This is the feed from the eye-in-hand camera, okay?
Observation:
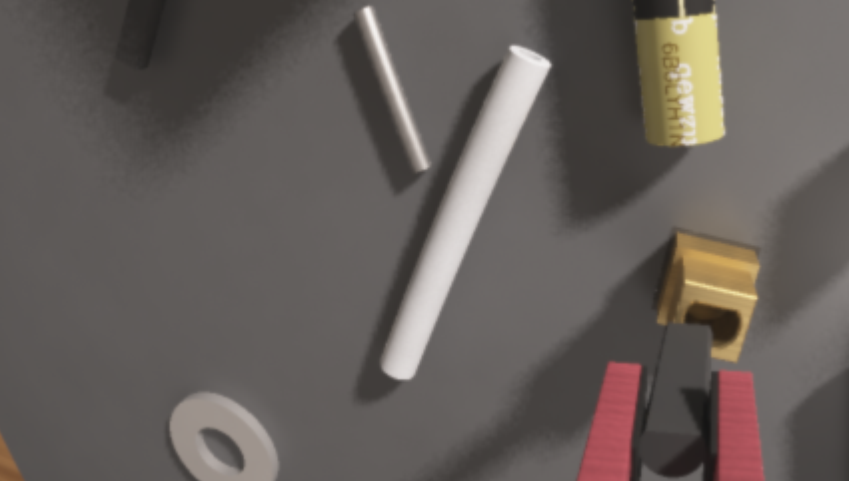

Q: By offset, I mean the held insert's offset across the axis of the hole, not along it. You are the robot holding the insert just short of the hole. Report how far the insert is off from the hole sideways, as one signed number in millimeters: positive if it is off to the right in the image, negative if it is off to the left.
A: -5.6 mm

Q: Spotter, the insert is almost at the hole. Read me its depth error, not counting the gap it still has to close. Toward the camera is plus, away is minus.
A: -2.5 mm

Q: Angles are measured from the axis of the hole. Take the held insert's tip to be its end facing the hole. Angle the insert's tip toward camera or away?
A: toward

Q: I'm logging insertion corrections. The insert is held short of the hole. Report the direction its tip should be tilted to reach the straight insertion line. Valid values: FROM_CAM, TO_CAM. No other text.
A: TO_CAM

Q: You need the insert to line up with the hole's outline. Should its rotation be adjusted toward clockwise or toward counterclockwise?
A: It should be adjusted toward clockwise.

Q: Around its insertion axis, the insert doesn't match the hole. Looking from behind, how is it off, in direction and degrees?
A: Counter-clockwise by 11°

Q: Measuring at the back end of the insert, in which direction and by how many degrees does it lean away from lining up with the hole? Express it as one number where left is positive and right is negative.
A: +4°

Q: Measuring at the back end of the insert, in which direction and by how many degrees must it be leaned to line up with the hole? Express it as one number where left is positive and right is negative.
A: -4°

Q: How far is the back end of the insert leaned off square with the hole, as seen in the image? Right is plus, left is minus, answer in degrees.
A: -4°
